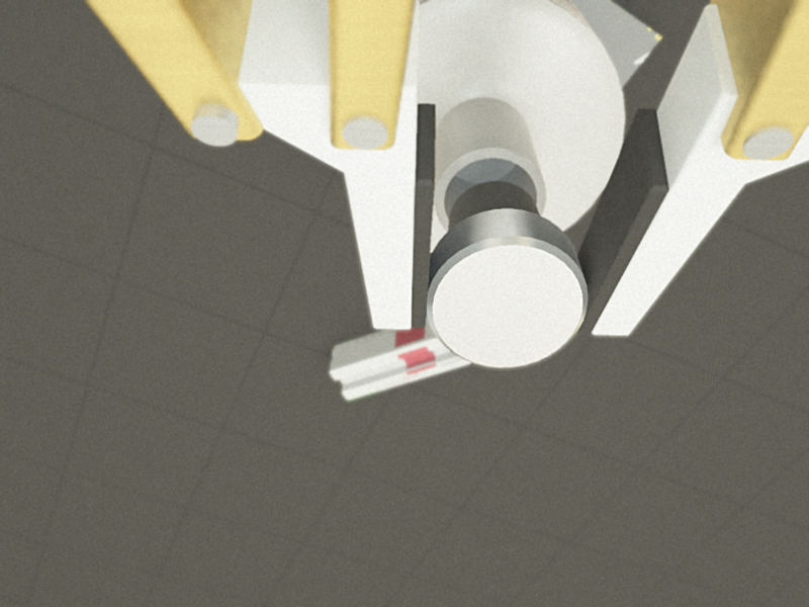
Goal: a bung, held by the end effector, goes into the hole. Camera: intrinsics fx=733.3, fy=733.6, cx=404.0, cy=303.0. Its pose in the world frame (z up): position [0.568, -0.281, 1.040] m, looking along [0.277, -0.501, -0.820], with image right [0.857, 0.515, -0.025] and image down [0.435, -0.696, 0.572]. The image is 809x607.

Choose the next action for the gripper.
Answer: It's lined up and straight, so slide it straight in.

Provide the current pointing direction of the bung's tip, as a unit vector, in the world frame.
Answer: [0.00, 0.00, -1.00]

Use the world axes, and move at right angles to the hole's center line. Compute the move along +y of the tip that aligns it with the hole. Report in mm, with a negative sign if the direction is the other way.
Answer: 0.0

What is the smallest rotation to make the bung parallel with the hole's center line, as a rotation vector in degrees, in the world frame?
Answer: [0, 0, 0]
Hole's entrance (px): [490, 201]
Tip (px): [493, 222]
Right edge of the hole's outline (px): [536, 193]
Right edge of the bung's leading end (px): [538, 214]
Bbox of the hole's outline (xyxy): [444, 158, 537, 241]
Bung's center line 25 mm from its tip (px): [505, 298]
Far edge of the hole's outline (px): [496, 240]
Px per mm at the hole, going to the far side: 4.6
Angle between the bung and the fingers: 62 degrees
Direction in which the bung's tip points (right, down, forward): [0.02, -0.57, 0.82]
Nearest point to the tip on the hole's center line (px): [493, 222]
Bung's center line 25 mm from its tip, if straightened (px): [505, 298]
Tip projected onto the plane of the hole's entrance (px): [490, 201]
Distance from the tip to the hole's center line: 0.0 mm
